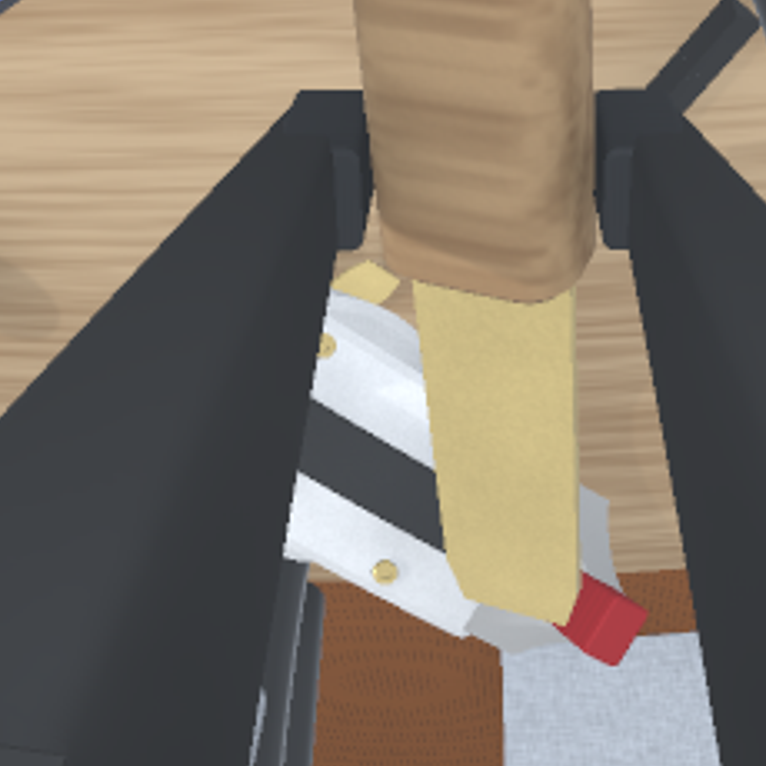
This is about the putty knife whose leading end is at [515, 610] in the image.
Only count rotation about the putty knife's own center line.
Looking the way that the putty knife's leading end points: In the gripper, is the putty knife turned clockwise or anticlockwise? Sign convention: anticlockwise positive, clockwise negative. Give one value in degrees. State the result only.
-23

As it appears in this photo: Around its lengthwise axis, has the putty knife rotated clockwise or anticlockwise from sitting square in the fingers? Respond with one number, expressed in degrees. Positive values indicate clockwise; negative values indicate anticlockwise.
23

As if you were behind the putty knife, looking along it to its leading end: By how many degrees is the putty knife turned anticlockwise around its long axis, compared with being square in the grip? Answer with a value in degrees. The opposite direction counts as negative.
-23

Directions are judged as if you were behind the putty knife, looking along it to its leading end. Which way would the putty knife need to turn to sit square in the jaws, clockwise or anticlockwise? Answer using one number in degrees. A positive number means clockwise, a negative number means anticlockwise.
-23
